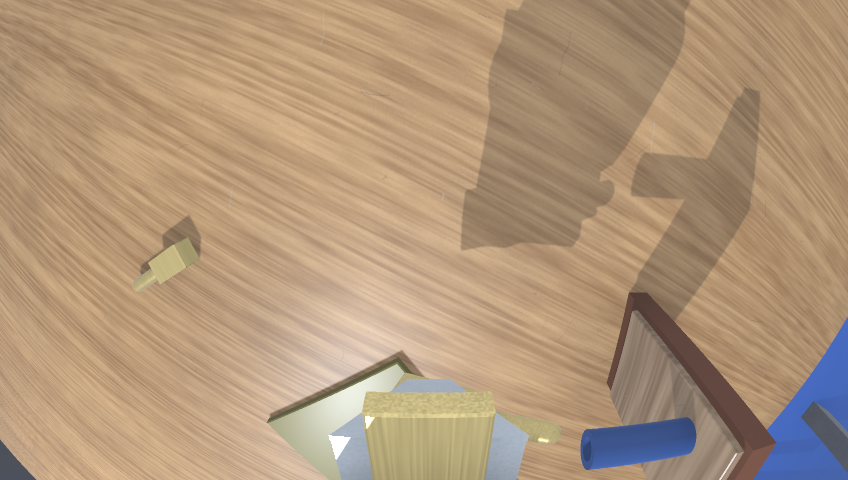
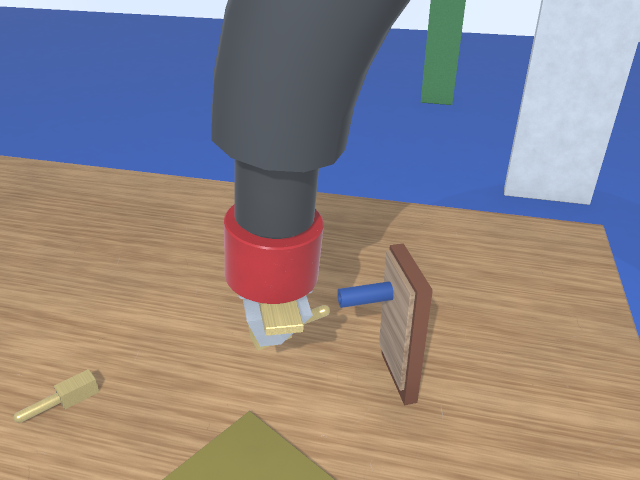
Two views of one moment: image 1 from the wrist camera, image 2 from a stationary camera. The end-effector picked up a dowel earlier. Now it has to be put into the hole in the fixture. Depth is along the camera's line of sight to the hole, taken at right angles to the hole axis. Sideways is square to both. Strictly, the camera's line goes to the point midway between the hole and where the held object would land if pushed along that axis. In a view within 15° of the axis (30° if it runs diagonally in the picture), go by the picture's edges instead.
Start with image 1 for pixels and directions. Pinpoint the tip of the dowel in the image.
(560, 435)
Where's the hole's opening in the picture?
(587, 449)
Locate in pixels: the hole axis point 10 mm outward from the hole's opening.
(554, 451)
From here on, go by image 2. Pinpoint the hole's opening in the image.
(339, 298)
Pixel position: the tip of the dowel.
(329, 308)
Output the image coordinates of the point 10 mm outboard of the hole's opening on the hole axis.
(324, 300)
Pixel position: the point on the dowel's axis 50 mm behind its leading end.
(258, 335)
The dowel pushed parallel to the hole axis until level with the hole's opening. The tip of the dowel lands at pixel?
(339, 307)
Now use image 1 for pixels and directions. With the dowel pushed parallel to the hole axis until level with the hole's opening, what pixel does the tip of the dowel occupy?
(581, 433)
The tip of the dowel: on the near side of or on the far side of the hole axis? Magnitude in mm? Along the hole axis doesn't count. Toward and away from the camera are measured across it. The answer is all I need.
Far side, 5.1 mm
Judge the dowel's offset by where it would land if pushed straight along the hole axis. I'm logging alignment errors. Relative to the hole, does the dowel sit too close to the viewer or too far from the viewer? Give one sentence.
It sits too far from the viewer.
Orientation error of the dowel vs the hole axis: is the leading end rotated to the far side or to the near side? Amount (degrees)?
Near side, 11 degrees
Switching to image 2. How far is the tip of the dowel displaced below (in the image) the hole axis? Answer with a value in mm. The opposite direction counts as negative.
5.7
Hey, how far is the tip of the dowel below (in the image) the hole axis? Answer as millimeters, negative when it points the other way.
5.7
